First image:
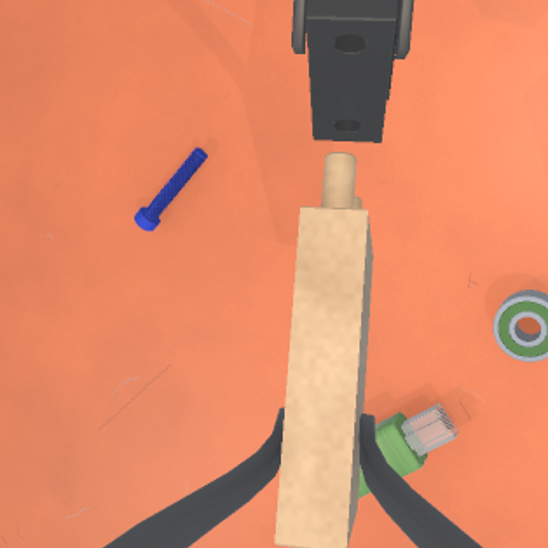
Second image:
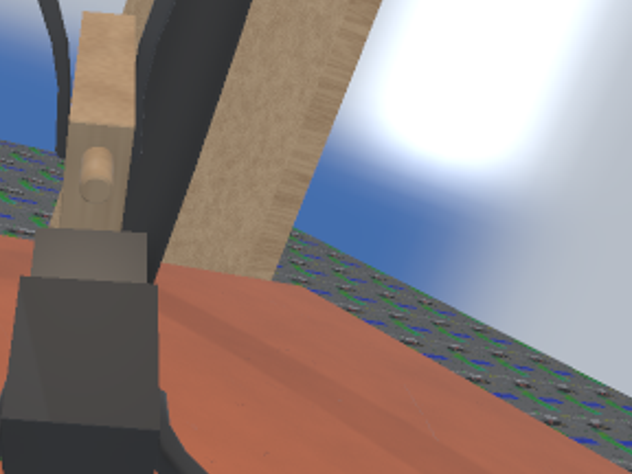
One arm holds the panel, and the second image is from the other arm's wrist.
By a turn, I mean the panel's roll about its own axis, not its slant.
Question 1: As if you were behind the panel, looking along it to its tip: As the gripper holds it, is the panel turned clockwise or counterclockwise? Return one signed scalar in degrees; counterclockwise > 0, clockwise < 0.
3
